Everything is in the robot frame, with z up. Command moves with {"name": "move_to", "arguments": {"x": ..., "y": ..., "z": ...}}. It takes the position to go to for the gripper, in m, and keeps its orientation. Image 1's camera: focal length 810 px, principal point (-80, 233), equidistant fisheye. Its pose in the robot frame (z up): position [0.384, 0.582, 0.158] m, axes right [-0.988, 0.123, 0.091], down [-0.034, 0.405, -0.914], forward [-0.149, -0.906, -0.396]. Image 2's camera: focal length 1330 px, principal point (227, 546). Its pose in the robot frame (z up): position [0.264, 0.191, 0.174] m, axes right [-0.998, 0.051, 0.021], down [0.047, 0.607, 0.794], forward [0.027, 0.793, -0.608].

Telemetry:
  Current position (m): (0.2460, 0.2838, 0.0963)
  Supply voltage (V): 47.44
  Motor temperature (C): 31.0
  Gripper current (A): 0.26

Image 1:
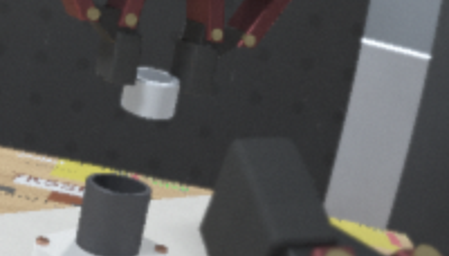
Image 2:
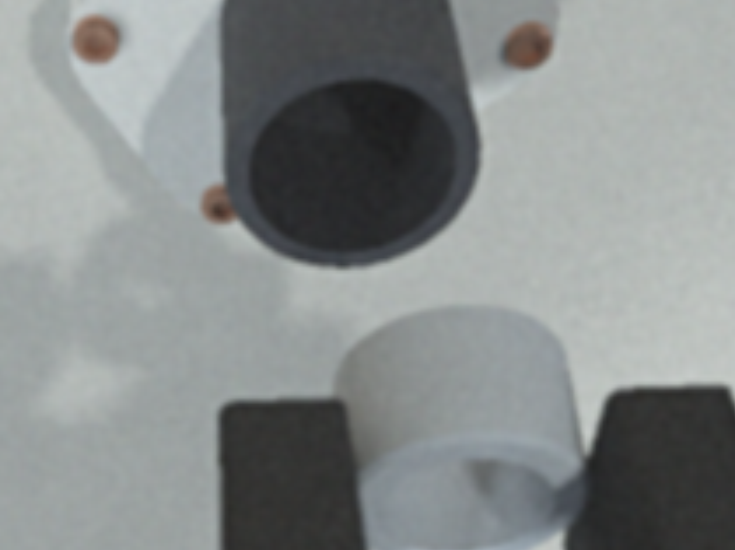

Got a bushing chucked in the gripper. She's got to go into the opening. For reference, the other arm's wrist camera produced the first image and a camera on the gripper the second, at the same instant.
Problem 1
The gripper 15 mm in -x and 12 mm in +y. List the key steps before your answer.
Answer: Now at (0.2460, 0.2838, 0.0963)
Move by (-0.0150, 0.0120, 0.0000)
x: 0.2460 - 0.0150 = 0.2310
y: 0.2838 + 0.0120 = 0.2958
z: 0.0963 + 0.0000 = 0.0963
So: {"name": "move_to", "arguments": {"x": 0.2310, "y": 0.2958, "z": 0.0963}}

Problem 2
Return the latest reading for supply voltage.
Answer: 47.44 V
